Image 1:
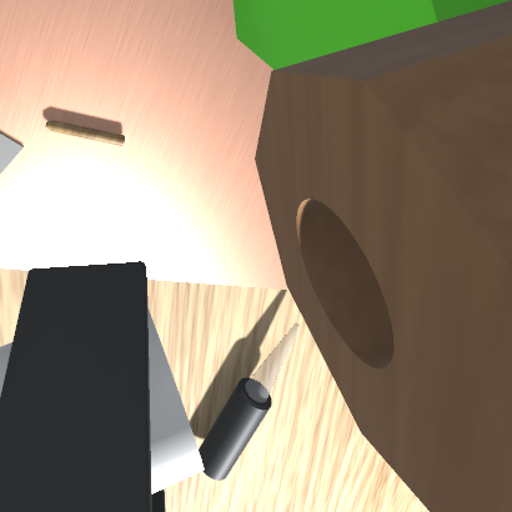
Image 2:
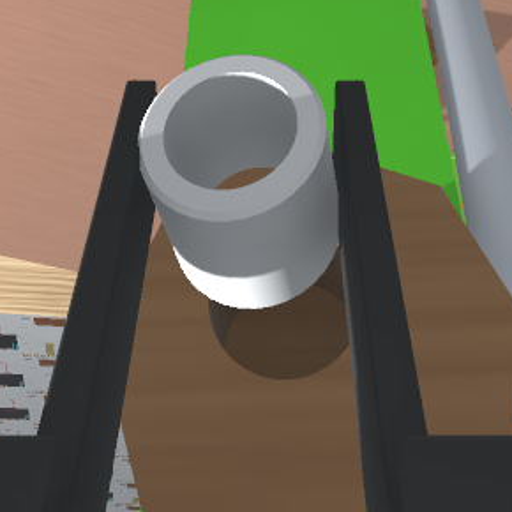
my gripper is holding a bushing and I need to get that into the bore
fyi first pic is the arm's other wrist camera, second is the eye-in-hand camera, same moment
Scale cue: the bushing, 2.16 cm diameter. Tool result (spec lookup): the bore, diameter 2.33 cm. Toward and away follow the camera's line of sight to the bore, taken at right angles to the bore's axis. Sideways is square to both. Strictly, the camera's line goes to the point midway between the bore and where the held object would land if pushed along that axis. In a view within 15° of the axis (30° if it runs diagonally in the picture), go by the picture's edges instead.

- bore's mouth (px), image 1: (339,280)
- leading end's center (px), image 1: (170,374)
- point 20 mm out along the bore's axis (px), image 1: (206,329)
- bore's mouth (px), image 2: (285,294)
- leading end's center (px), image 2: (257,221)
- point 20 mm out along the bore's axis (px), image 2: (275,225)
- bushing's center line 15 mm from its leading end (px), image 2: (237,154)
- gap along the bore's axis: 26.5 mm
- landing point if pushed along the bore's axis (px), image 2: (273,315)
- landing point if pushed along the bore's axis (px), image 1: (351,305)

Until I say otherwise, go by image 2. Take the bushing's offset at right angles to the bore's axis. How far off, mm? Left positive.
2.3 mm

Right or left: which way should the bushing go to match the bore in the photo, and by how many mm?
Right, 2.3 mm

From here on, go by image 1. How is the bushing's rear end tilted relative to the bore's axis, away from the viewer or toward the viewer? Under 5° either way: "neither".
neither

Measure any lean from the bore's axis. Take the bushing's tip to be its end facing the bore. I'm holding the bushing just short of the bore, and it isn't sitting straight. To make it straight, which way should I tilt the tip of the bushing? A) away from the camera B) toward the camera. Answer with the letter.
A
